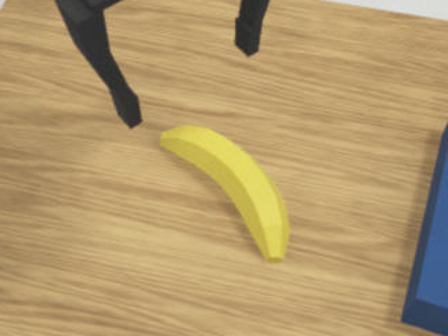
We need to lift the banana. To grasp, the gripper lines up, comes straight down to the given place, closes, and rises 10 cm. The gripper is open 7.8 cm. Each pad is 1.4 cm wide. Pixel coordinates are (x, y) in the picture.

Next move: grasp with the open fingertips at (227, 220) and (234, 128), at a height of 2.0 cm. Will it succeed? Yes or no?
No
